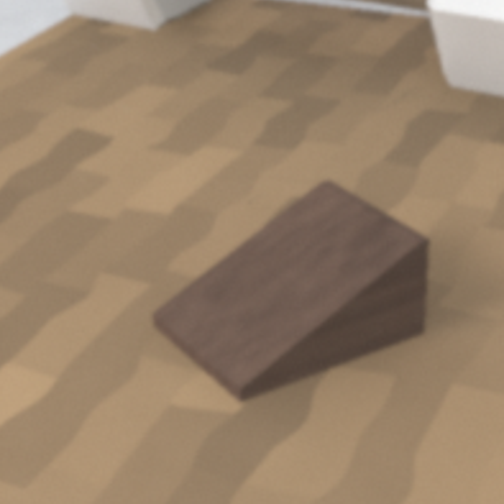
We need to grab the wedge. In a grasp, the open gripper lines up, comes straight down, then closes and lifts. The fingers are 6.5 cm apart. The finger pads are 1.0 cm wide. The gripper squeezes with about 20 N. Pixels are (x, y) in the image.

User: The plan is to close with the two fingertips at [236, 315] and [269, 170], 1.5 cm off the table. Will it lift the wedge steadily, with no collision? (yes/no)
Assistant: no
